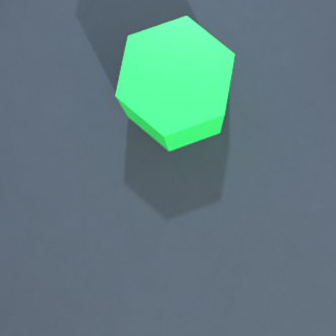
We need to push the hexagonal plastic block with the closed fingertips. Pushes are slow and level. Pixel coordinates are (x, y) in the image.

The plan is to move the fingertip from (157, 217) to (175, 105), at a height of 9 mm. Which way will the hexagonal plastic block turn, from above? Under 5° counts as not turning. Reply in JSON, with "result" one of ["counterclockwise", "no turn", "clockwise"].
{"result": "no turn"}
